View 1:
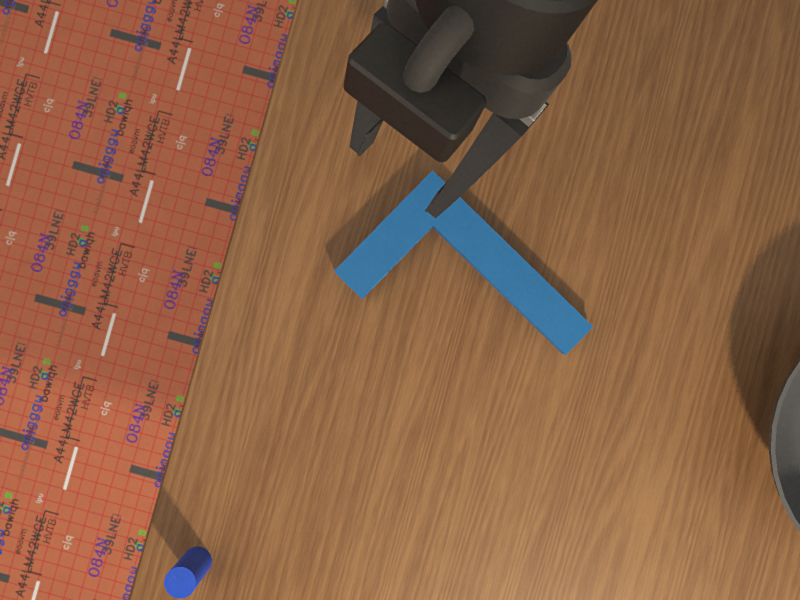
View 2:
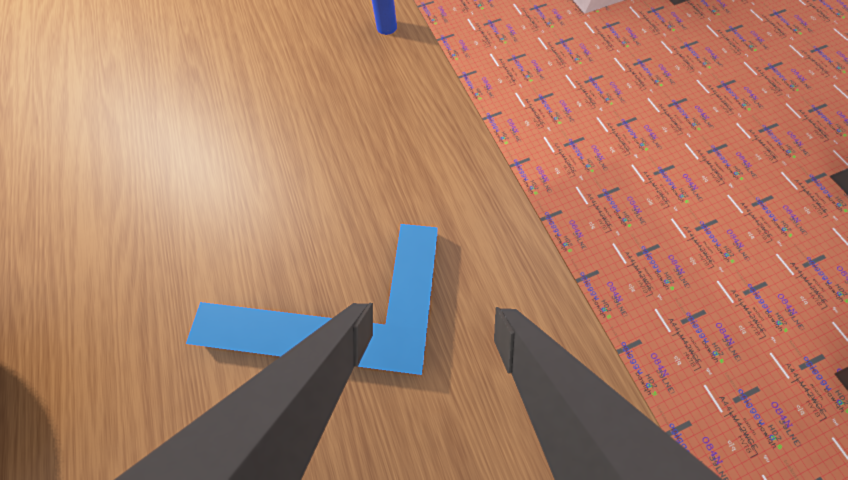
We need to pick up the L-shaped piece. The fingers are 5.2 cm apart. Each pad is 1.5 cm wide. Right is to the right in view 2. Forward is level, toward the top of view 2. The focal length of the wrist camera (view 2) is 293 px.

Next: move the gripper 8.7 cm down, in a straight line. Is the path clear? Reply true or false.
false

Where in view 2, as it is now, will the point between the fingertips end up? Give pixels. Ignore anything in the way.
(433, 327)

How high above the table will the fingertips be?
0.5 cm
